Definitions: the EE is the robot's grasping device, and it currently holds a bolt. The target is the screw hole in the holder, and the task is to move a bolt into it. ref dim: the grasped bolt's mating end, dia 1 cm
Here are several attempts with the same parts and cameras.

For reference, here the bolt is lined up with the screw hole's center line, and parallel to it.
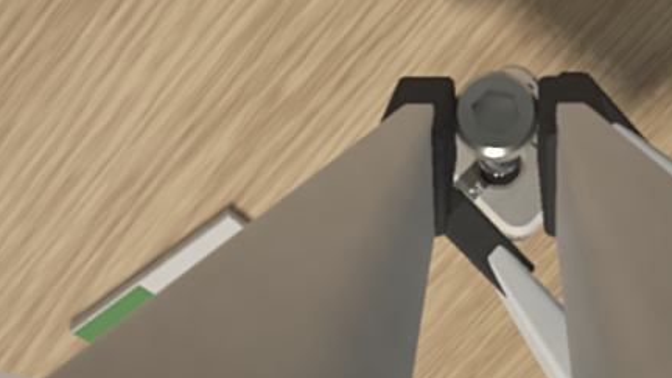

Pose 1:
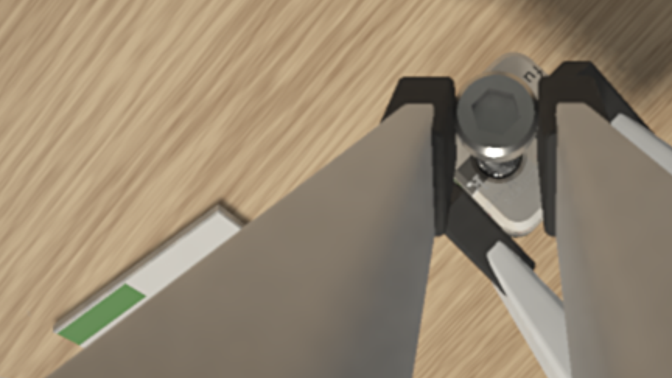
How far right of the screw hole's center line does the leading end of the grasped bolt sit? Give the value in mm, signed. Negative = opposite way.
0.0
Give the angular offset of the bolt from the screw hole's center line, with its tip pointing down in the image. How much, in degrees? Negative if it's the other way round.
0
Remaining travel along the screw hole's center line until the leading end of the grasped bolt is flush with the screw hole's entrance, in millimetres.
Unclear from nearly end-on: probably 0 to 11 mm. A side view would settle it.

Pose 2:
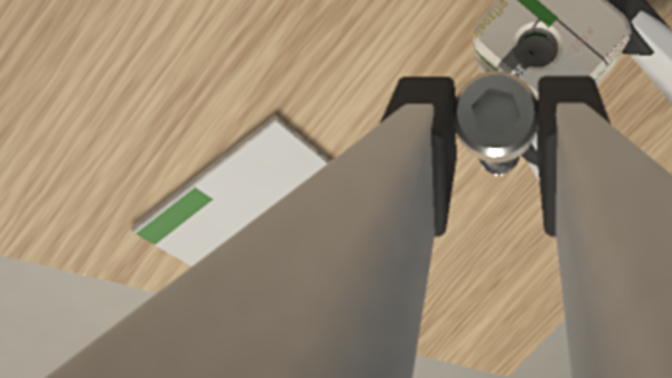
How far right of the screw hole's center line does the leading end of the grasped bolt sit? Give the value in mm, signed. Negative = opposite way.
-10.4
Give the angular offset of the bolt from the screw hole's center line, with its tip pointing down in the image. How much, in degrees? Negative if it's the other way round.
3
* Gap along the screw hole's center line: 19.3 mm
